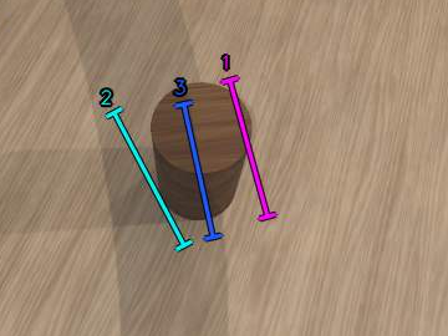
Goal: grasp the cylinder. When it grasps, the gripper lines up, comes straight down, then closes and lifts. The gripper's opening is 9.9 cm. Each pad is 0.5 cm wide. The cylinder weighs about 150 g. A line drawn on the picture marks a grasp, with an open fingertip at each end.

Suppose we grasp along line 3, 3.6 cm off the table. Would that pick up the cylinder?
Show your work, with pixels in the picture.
Open fingertips: (183, 104) and (213, 237)
Way in: clear.
The fingers overlap it by 5.8 cm from their tips.
Width at the pads: 5.8 cm
Once gripped, the pads press on it head-on.
Weight: about 150 g
Center of mass: (199, 157), 0.3 cm horizontally from the middle of where it's gripped
The pads can hold that.
Answer: Yes.
